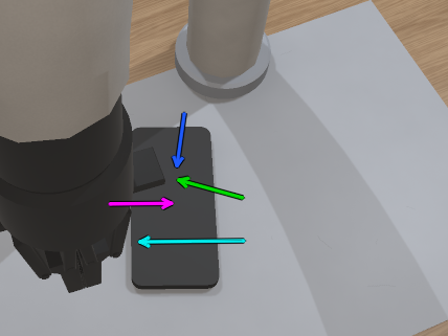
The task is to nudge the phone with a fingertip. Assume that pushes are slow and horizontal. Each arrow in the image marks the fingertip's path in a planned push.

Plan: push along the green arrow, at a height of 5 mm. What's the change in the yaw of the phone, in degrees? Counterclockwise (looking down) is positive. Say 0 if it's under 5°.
27
